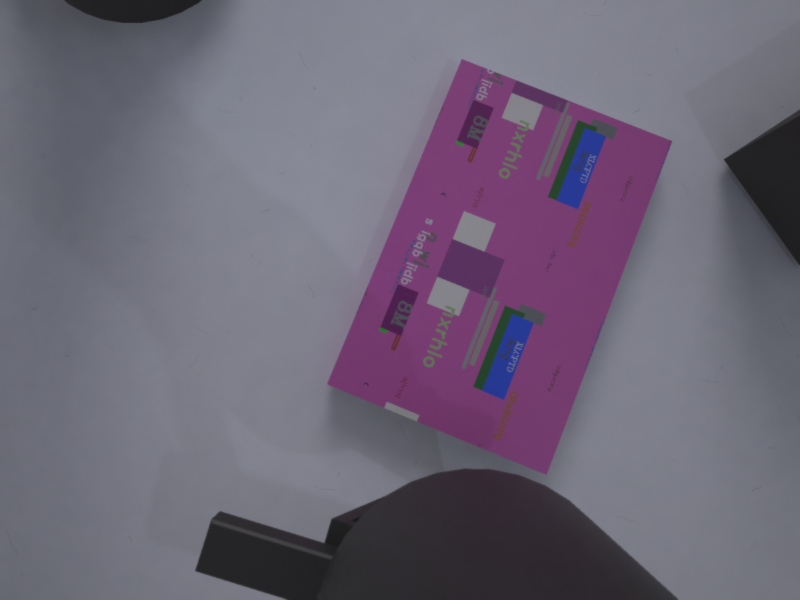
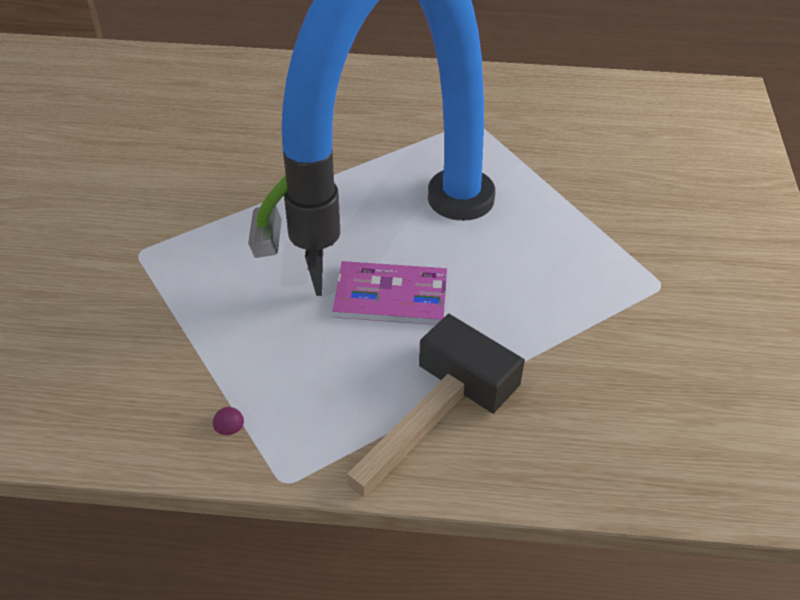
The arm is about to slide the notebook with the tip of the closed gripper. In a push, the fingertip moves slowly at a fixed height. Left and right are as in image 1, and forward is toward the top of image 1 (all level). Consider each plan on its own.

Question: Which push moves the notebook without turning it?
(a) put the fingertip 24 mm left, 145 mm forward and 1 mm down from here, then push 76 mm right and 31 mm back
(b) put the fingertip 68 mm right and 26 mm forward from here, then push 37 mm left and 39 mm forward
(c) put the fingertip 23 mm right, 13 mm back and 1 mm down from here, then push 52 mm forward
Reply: (c)
